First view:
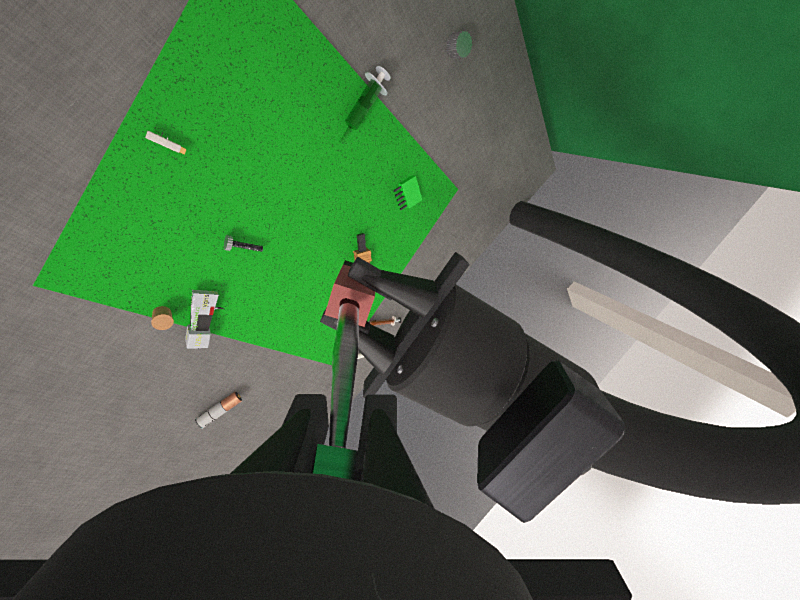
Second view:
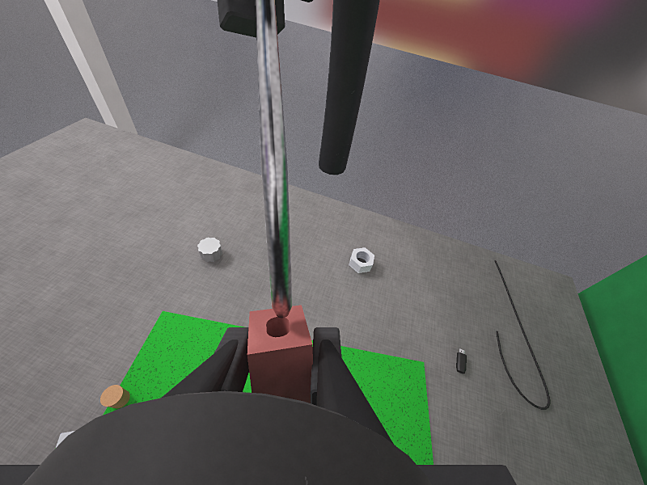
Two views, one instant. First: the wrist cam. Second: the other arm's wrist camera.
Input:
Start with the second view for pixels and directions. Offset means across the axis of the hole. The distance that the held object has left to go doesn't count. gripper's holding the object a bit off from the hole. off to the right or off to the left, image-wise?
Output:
to the right
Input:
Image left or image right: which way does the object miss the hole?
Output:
Image right
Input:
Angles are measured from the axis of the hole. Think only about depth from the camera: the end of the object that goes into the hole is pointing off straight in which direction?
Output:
Away from the camera
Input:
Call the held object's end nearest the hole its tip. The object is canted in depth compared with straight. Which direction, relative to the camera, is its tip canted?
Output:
Away from the camera
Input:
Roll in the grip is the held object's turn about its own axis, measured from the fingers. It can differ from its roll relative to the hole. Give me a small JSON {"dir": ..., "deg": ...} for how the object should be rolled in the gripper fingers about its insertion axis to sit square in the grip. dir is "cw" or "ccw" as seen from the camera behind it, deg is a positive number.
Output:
{"dir": "ccw", "deg": 18}
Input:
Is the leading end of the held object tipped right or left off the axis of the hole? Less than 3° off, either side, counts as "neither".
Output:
neither
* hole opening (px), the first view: (349, 305)
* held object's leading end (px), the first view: (349, 307)
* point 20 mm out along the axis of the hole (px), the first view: (344, 322)
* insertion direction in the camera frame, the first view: [-0.03, -0.37, 0.93]
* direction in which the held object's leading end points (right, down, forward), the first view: [-0.10, -0.39, 0.91]
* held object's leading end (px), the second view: (282, 312)
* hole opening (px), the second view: (278, 326)
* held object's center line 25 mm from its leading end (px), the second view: (278, 240)
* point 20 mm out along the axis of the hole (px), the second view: (274, 270)
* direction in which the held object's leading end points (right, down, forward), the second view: [-0.01, 0.92, 0.39]
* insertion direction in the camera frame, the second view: [0.00, 0.95, 0.32]
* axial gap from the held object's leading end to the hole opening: 5.2 mm
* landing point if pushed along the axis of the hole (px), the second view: (283, 325)
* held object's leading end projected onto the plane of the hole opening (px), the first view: (350, 303)
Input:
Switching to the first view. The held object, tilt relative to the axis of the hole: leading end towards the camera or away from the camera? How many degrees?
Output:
0°
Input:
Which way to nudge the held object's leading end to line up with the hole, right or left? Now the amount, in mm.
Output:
0.2 mm left
